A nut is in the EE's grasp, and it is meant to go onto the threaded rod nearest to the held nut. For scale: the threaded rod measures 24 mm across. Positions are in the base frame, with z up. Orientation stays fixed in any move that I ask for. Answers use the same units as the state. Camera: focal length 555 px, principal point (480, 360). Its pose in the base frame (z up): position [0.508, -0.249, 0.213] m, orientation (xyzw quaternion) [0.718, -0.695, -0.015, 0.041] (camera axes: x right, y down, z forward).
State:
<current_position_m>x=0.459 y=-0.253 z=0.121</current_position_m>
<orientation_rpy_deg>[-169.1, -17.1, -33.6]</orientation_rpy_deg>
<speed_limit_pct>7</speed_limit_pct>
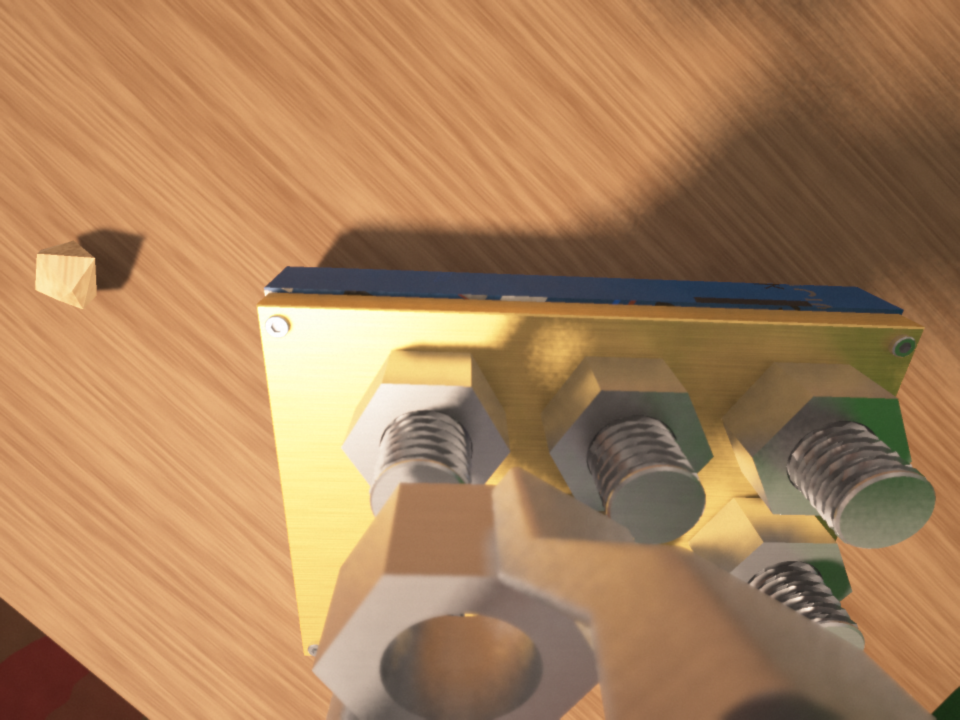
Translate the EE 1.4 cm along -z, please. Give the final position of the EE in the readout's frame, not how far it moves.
x=0.459 y=-0.253 z=0.107
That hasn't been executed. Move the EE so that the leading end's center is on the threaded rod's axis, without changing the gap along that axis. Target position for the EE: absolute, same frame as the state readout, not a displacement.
x=0.453 y=-0.243 z=0.119
